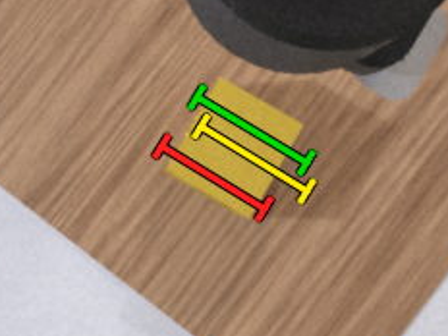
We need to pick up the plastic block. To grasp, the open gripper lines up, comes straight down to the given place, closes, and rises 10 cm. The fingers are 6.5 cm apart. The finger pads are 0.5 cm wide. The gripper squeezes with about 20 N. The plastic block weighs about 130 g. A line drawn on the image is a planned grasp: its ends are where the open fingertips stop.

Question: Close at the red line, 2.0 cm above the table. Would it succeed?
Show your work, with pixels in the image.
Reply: Open fingertips: [161, 146] and [264, 208]
Way in: clear.
The fingers overlap it by 3.4 cm from their tips.
Width at the pads: 4.9 cm
Once gripped, the pads press on it head-on.
Weight: about 130 g
Center of mass: [230, 149], 1.8 cm horizontally from the middle of where it's gripped
The pads can hold that.
Answer: Yes.
